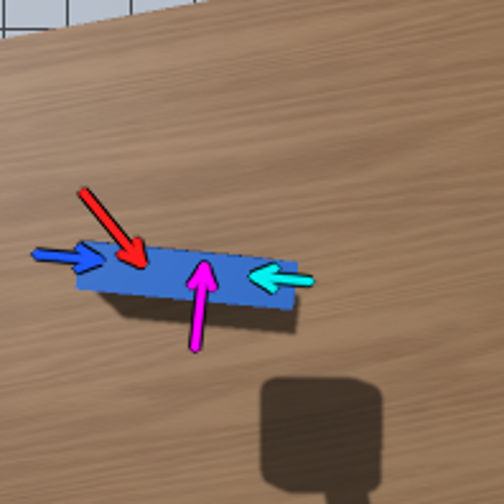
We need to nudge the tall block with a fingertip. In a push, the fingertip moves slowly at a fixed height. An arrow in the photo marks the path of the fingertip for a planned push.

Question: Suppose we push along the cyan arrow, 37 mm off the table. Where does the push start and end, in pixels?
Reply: From (309, 281) to (254, 276)

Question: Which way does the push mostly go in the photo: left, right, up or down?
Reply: left

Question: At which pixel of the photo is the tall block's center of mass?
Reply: (172, 270)

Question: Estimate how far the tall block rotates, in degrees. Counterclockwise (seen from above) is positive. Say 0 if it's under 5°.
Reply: 0
